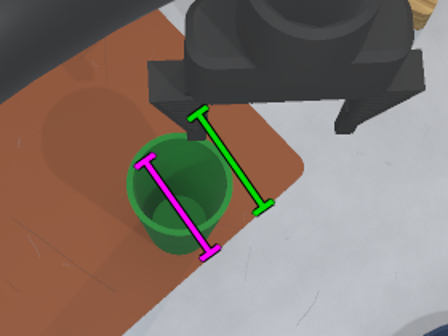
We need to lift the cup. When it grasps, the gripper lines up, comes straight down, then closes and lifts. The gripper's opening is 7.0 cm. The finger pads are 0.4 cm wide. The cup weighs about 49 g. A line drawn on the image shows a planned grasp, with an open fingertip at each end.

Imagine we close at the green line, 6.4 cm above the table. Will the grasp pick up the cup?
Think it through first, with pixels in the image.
Open fingertips: (197, 113) and (263, 207)
Way in: clear.
Between the pads: nothing. They close 0.6 cm to the side of it.
Answer: No.
